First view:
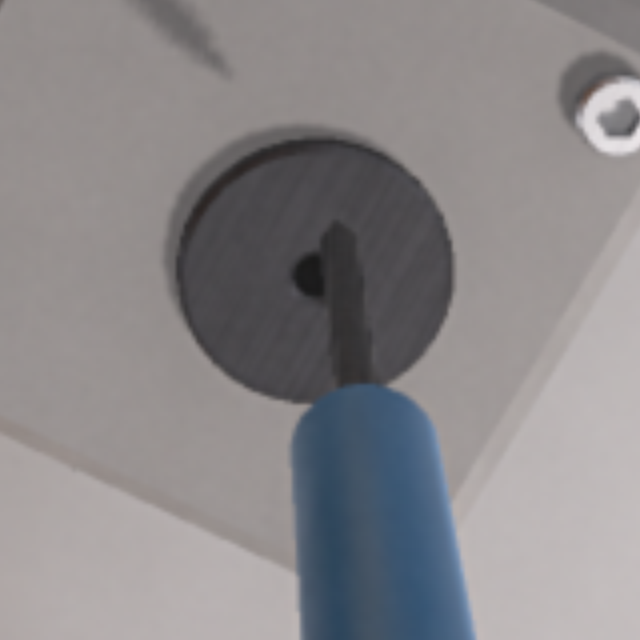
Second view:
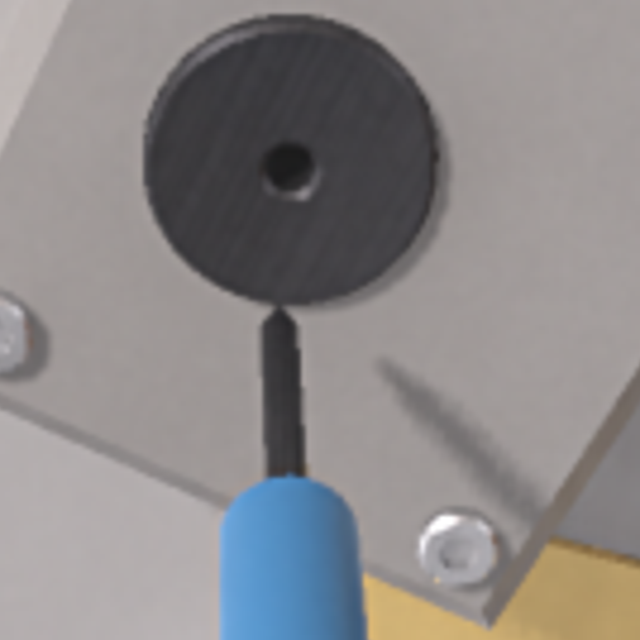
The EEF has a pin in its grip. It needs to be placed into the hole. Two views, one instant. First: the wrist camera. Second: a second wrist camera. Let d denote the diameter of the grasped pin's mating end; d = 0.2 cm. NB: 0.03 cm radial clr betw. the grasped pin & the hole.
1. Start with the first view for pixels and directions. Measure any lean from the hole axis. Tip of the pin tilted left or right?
Right
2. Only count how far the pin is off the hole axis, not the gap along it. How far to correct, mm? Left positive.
1.7 mm
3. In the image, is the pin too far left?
No
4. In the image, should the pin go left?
Yes
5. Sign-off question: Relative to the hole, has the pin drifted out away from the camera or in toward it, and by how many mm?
In toward the camera, 5.1 mm
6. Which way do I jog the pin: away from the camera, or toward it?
away
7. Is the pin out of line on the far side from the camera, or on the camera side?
On the camera side, 5.1 mm.
